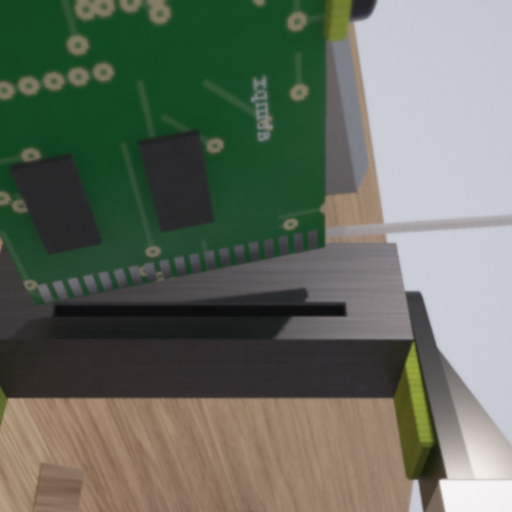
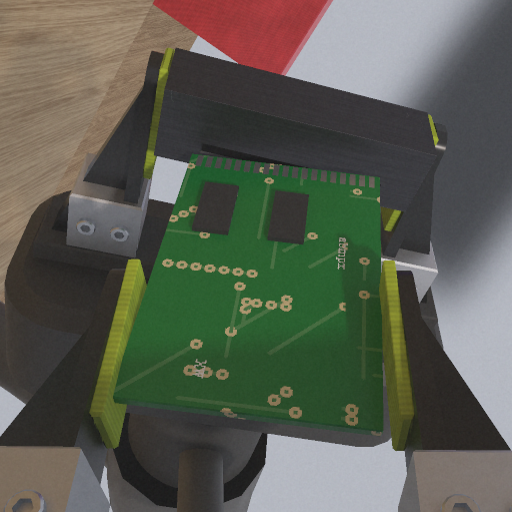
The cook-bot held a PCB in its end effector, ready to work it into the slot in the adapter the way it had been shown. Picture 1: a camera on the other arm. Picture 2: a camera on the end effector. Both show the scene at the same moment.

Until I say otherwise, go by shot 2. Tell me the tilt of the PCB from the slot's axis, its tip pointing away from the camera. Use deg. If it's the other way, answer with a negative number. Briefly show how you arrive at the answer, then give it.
If it were straight, the PCB would be seen about 40° from end-on
It's seen about 37° from end-on
Its tail end leans 40 - 37 = 3° towards the camera, so its tip points away from the camera
=> 3
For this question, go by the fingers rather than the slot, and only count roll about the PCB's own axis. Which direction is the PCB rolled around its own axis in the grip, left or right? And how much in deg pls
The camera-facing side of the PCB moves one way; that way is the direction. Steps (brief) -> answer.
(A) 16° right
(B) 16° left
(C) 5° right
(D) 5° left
Across its tip, its midline runs from (192, 156) to (378, 179)
Square in the fingers, that would run from (193, 163) to (379, 172)
So it's rolled about 5° right
=> C
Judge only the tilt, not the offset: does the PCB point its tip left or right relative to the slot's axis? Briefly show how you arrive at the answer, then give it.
Tip at (285, 168)
50 mm back along its center line: (254, 361)
If it were straight, that would be at (279, 371)
The difference has a component of 24.1 px left
At about 6.39 px/mm, that's 24.1 / 6.39 = 3.8 mm
Its tail end leans asin(3.8 / 50) = 4° that way, so its tip points right
=> right
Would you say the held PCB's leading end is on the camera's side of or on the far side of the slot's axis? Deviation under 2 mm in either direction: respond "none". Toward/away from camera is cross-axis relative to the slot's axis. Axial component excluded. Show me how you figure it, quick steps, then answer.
Shot 2: tip at (285, 168), slot at (292, 168)
Shot 1: tip at (181, 272), slot at (198, 309)
Let g be the gap along the axis, d the offset away from shot 2's camera, and s the offset to the right in shot 2
s ≈ -1.4 mm
In shot 2 it looks -0.1 mm out along the axis: 0.64 g + 0.77 d + 0.01 s = -0.1
In shot 1 it looks 5.1 mm out along the axis: 0.59 g - 0.8 d + 0.11 s = 5.1
Solving: g = 4.1 mm, d = -3.5 mm
=> camera's side
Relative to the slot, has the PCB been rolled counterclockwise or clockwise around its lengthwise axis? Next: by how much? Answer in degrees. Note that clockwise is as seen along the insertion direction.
counterclockwise, 11°
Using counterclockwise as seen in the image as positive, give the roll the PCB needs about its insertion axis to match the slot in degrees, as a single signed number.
-11
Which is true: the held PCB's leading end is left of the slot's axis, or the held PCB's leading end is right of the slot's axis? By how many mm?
left, 1.4 mm
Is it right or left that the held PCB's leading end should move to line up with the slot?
right
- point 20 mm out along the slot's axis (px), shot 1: (189, 206)
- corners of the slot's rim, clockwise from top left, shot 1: (54, 303), (343, 303), (345, 315), (51, 315)
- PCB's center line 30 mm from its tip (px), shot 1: (135, 82)
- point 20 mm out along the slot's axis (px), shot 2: (290, 233)
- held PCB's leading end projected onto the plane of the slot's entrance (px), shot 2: (286, 155)
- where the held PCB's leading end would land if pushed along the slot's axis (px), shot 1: (183, 291)
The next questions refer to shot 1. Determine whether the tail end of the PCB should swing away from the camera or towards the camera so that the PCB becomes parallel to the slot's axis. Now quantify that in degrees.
towards, 2°
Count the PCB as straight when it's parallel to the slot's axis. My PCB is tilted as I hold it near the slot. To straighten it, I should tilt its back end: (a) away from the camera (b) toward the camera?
b
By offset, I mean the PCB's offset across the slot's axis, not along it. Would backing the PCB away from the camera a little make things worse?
Yes
